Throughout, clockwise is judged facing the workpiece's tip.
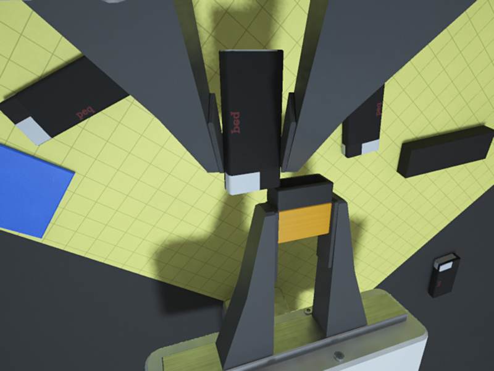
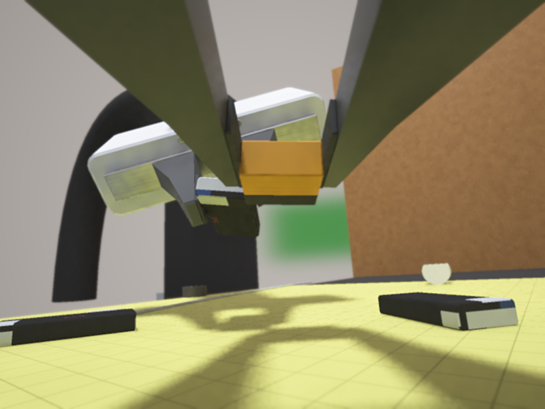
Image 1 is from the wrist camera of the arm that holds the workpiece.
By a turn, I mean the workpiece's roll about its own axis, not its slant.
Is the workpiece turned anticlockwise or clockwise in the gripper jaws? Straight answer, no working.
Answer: clockwise
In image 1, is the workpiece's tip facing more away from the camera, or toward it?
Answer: away
